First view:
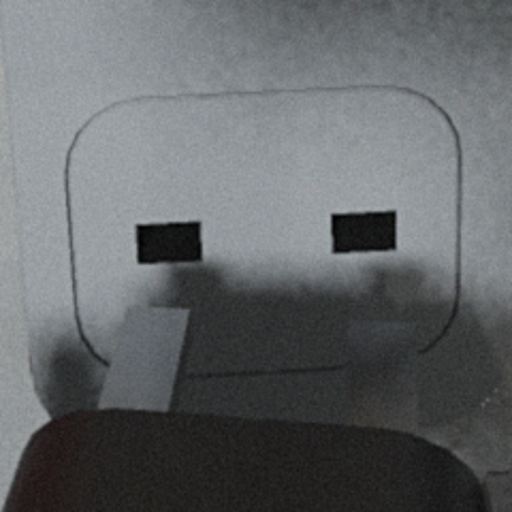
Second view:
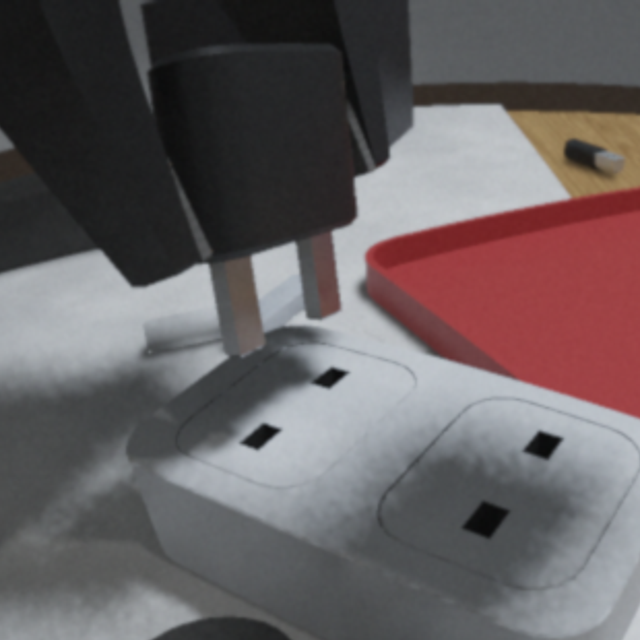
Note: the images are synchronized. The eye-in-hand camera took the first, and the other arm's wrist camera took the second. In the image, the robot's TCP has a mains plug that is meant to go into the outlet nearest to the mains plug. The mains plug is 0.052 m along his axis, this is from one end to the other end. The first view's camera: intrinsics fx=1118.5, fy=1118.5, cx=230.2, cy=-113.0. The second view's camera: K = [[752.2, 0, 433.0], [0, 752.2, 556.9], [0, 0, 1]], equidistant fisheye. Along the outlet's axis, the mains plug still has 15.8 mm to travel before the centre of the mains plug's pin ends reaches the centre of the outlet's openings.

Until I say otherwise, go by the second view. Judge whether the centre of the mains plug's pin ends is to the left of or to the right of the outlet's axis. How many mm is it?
0.4 mm right
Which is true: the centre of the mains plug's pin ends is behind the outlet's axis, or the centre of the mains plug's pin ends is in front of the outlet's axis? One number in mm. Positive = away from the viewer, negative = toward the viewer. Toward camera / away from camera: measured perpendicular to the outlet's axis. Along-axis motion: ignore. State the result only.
+0.9
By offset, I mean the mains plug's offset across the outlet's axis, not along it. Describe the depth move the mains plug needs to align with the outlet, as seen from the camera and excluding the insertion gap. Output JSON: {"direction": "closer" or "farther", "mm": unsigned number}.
{"direction": "closer", "mm": 0.9}
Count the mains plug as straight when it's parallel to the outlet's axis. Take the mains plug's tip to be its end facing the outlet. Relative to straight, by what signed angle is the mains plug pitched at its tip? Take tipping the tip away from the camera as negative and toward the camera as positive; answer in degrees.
+13.9°
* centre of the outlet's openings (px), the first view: [266, 237]
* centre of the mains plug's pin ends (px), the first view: [269, 326]
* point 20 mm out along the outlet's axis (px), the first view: [282, 350]
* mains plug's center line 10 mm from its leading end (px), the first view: [259, 408]
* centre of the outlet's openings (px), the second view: [297, 405]
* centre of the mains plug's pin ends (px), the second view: [287, 333]
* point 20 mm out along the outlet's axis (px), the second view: [282, 315]
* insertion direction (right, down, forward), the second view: [0.03, 0.69, 0.73]
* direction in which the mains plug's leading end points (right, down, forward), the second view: [0.08, 0.84, 0.54]
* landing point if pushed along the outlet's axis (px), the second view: [298, 402]
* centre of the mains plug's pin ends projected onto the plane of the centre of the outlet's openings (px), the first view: [258, 240]
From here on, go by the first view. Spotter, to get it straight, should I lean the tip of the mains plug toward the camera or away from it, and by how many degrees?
Away from the camera, 8.5°
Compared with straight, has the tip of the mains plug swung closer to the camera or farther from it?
closer
